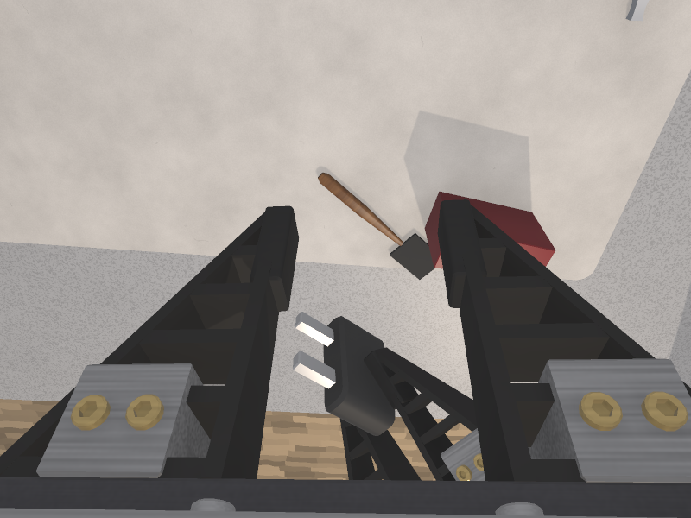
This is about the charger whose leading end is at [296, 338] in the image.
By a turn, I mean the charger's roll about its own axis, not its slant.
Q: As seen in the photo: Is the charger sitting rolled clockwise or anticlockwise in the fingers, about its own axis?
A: anticlockwise
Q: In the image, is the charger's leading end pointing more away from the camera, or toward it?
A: toward
